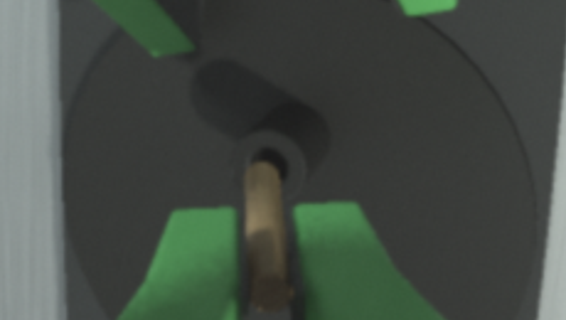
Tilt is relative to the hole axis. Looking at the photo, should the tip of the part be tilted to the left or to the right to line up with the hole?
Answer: To the right.
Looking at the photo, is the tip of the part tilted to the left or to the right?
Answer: To the left.
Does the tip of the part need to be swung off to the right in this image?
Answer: Yes.
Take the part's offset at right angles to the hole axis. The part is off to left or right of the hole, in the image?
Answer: Right
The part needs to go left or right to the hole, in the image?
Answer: Left
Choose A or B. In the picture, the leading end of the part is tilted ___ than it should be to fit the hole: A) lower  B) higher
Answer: A
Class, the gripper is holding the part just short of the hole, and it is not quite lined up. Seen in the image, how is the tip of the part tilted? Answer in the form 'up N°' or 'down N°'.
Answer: down 2°
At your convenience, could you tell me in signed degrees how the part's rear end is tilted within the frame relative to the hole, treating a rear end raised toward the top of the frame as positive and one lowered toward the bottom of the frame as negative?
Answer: +2°
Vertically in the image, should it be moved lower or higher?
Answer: Lower
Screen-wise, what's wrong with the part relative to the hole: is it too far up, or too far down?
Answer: It's too far up on the screen.
